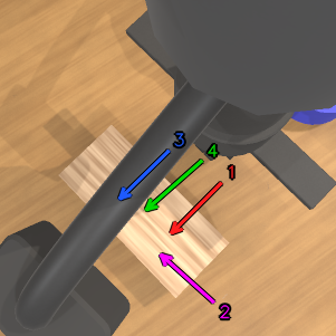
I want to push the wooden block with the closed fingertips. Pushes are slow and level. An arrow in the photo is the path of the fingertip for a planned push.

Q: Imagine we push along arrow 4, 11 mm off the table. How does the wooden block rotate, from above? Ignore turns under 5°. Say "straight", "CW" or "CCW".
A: straight
